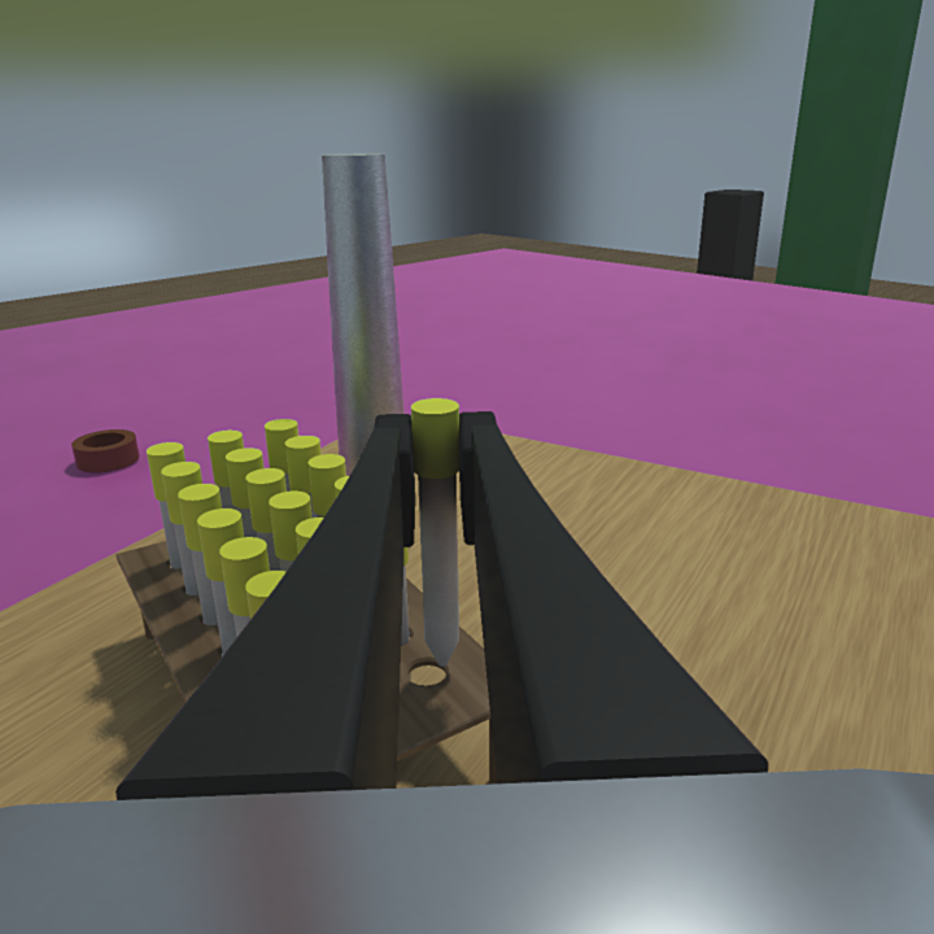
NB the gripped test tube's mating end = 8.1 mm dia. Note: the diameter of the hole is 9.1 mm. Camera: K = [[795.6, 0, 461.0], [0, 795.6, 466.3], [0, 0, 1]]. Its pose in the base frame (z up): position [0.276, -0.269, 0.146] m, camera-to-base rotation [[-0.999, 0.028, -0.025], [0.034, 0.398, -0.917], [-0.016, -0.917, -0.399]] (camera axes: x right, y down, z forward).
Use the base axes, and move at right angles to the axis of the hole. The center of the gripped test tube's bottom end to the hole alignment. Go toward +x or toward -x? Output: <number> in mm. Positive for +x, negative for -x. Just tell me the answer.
3.8
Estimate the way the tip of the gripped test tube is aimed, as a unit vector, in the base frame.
[0.00, 0.00, -1.00]
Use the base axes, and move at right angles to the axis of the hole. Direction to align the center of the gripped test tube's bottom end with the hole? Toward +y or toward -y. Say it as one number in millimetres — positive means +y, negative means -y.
0.5
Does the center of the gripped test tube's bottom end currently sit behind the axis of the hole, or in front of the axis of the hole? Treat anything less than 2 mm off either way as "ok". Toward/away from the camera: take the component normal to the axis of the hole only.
ok
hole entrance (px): [426, 670]
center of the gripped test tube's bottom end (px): [442, 663]
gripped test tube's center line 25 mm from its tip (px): [440, 571]
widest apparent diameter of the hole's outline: 39 px
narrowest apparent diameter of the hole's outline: 24 px
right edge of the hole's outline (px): [446, 669]
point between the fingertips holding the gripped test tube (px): [436, 457]
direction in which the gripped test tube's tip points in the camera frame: [0.02, 0.92, 0.40]
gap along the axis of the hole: 1.4 mm
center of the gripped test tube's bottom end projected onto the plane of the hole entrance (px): [443, 668]
